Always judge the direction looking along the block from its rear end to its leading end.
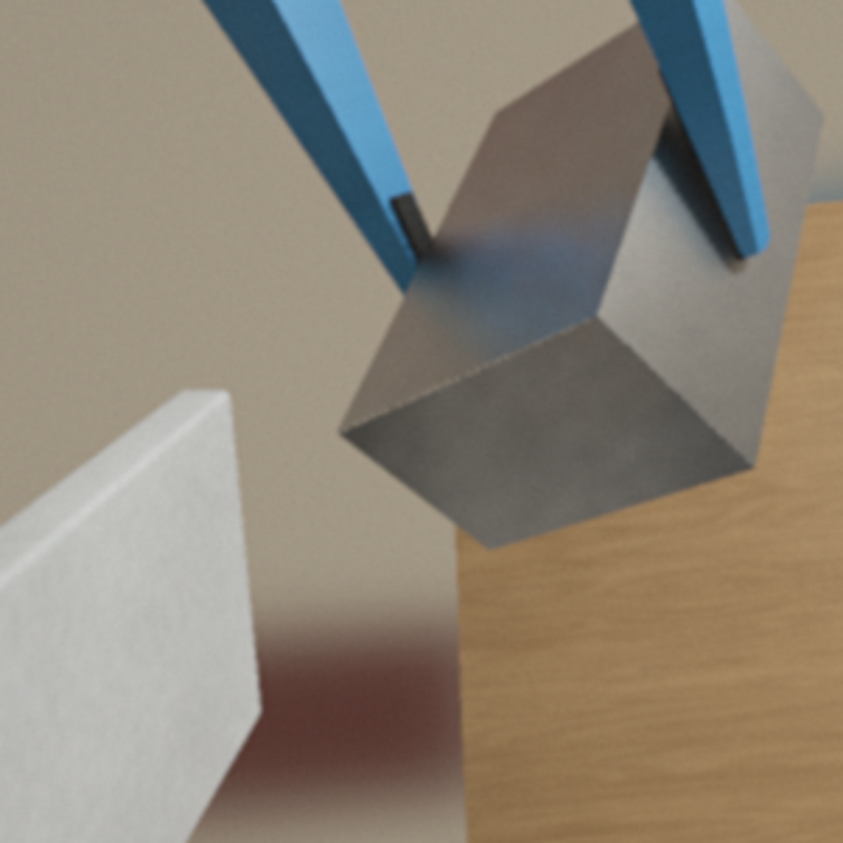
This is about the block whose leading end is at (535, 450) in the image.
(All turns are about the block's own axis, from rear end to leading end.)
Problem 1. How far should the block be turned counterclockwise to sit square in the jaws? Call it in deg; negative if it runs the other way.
4.7
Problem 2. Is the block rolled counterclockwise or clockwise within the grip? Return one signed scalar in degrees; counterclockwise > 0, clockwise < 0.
-4.7
